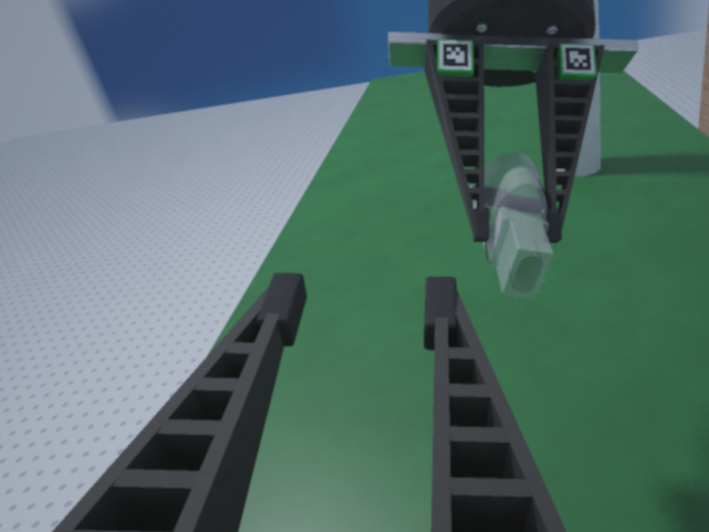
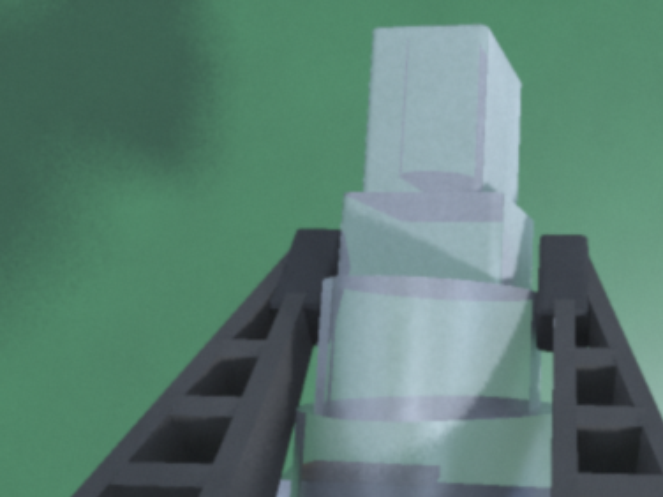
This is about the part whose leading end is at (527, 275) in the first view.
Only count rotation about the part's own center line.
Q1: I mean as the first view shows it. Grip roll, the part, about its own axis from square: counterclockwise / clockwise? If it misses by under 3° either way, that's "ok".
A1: clockwise

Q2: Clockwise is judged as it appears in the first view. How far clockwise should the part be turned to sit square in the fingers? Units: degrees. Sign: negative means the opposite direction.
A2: -9

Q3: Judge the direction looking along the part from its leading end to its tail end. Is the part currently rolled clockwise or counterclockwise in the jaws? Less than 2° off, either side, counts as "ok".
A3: clockwise
